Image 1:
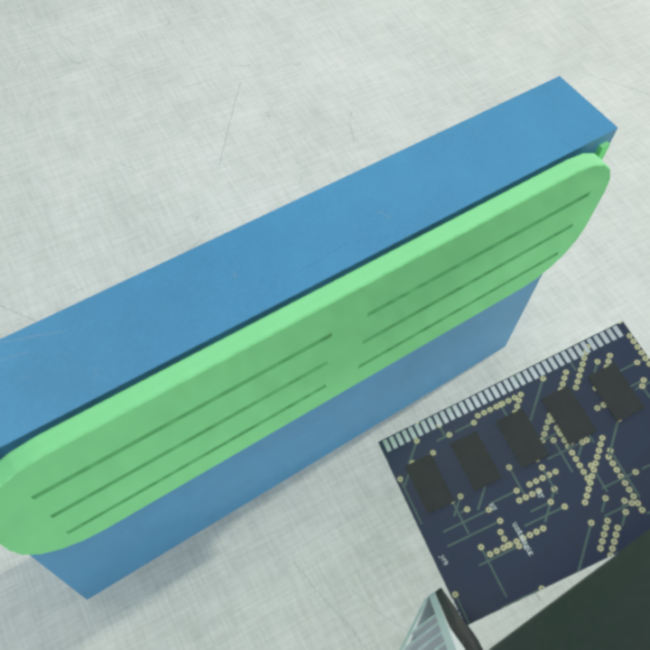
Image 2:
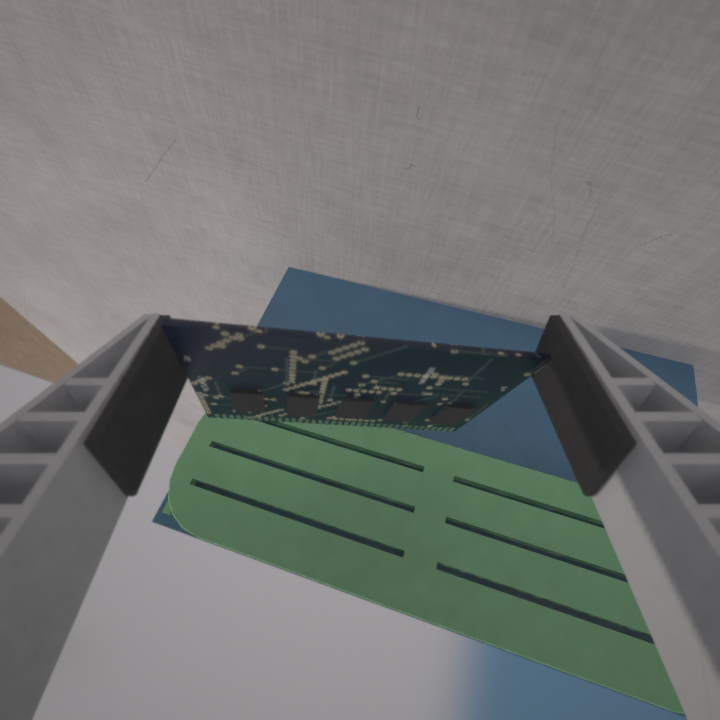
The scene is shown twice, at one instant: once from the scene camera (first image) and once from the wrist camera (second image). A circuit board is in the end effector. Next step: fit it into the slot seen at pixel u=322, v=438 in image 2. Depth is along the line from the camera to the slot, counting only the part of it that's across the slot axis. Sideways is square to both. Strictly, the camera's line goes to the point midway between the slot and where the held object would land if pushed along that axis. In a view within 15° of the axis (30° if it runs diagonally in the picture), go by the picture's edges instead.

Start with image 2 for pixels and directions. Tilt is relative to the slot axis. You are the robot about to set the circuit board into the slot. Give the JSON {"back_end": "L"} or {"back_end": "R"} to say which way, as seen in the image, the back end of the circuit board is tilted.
{"back_end": "R"}
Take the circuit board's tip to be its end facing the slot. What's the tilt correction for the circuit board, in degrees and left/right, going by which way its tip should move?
9.1° right
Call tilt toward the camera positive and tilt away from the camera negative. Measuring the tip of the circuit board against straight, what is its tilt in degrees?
-5.4°
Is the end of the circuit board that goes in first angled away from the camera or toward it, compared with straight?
away
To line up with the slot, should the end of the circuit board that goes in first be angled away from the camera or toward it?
toward
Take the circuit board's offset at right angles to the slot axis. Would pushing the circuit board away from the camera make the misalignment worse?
No
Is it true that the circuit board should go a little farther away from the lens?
Yes
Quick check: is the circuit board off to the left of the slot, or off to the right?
It's off to the right.
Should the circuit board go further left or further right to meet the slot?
left
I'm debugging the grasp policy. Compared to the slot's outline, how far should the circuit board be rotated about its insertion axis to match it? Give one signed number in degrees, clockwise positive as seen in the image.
17.5°
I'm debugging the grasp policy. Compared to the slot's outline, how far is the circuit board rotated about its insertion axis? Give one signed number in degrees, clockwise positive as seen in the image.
-17.5°
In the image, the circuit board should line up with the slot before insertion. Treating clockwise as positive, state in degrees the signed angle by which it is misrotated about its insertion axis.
-17.5°
